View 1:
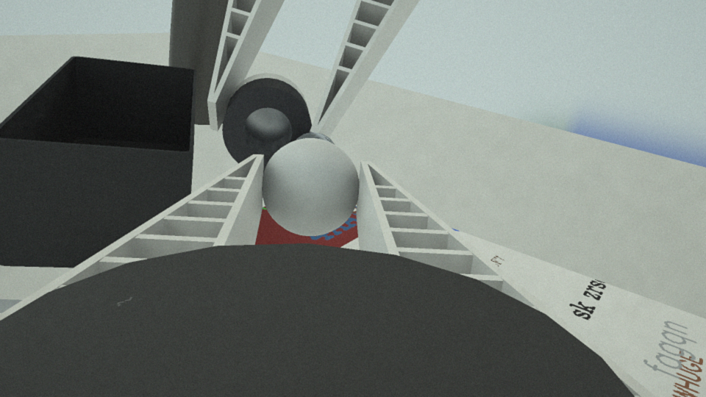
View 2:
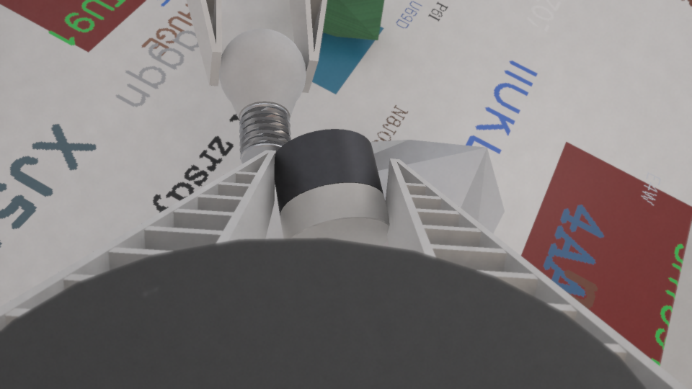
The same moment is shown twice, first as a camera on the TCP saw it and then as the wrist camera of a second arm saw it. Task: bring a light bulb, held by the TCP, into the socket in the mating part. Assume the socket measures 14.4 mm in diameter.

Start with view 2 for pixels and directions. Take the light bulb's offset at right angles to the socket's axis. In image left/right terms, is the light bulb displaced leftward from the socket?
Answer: Yes
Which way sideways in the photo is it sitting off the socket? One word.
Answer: left
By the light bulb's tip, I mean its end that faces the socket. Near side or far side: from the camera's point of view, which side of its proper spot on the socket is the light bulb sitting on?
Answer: Far side
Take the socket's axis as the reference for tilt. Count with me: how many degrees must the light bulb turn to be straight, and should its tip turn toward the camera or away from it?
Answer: 1.6 degrees, away from the camera.
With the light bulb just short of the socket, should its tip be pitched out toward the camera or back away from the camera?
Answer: Back away from the camera
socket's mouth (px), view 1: [267, 131]
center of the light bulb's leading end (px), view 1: [313, 153]
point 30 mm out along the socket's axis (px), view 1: [267, 162]
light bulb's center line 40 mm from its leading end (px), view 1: [309, 202]
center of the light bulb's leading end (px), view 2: [266, 160]
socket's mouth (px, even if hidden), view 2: [322, 158]
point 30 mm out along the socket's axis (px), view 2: [305, 68]
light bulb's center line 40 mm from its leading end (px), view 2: [261, 45]
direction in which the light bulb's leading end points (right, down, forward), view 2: [0.10, 0.88, -0.47]
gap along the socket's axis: 0.003 m
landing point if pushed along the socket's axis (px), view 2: [267, 170]
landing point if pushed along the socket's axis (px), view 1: [313, 150]
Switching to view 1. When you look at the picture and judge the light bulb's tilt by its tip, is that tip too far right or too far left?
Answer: The tip is too far right.
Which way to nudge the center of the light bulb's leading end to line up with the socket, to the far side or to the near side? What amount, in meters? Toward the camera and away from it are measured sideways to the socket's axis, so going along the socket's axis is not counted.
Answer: near side, 0.007 m
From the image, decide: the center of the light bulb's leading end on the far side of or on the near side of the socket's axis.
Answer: far side
